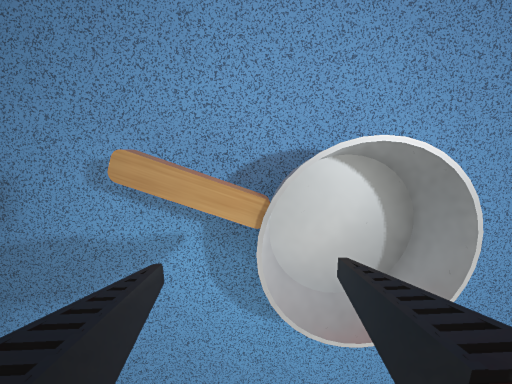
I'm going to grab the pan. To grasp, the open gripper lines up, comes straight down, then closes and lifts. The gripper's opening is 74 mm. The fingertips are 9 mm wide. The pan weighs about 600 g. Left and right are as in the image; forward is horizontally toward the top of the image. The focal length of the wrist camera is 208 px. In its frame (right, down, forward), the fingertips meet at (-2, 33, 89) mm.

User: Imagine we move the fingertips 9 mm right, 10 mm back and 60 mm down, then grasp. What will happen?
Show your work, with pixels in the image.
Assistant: Open fingertips: (211, 236) and (313, 233)
Their height above the table: 40 mm
Way in: clear.
The fingers overlap it by 9 mm from their tips.
Width at the pads: 7 mm
Once gripped, the pads press on it about 15° from head-on.
Weight: about 600 g
Center of mass: (341, 231), 71 mm horizontally from the middle of where it's gripped
That's more twist than the pads can resist.
Answer: It swings in the fingers, since they grip too far from its center of mass.
